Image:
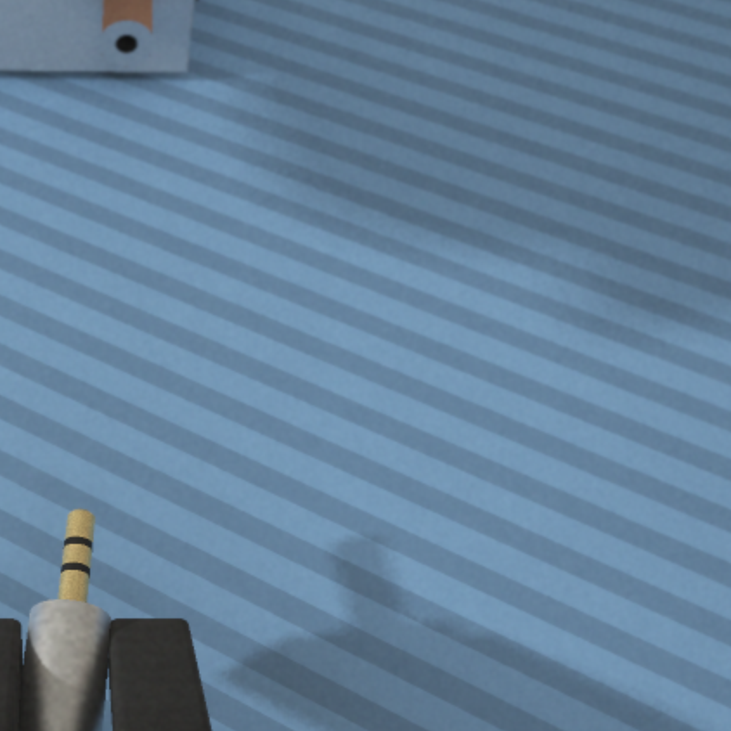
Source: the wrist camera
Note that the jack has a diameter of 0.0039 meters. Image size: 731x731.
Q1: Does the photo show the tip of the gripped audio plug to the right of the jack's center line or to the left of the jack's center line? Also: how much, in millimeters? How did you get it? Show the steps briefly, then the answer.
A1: Tip at [81, 513], jack at [126, 43]
Gap along the axis ≈ 88.9 mm
Pushed straight in, it lands at [105, 39]
Its miss has a component of 21.2 px to the left
Scale that way ≈ 5.82 px/mm
Offset = 21.2 / 5.82 = 3.6 mm
Answer: 3.6 mm left

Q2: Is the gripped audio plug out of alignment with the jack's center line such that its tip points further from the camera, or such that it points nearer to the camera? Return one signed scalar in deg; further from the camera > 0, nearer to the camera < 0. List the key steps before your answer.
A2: If it were straight, the gripped audio plug would be seen about 66° from end-on
It's seen about 60° from end-on
Its rear end leans 66 - 60 = 6° nearer to the camera, so its tip points further from the camera
Answer: 6

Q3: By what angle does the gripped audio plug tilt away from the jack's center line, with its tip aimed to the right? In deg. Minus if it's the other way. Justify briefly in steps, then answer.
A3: Tip at [81, 513]
20 mm back along its center line: [65, 666]
If it were straight, that would be at [73, 673]
The difference has a component of 8.5 px to the left
At about 8.77 px/mm, that's 8.5 / 8.77 = 1.0 mm
Its rear end leans asin(1.0 / 20) = 3° that way, so its tip points to the right
Answer: 3

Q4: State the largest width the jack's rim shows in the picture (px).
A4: 23

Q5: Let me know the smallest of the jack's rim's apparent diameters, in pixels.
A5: 19

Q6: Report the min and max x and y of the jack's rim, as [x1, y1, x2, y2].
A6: [115, 34, 137, 53]

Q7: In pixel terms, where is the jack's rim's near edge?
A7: [127, 34]

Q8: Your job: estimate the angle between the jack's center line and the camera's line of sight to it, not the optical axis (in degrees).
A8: 39

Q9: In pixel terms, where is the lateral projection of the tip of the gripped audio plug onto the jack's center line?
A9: [110, 517]

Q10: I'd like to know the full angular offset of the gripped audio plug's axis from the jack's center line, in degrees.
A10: 6
